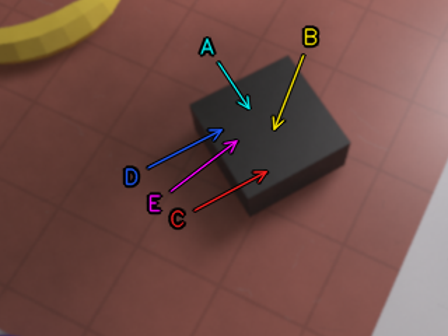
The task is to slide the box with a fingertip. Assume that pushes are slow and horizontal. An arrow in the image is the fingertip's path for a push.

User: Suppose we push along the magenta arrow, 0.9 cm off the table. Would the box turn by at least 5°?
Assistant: Yes.
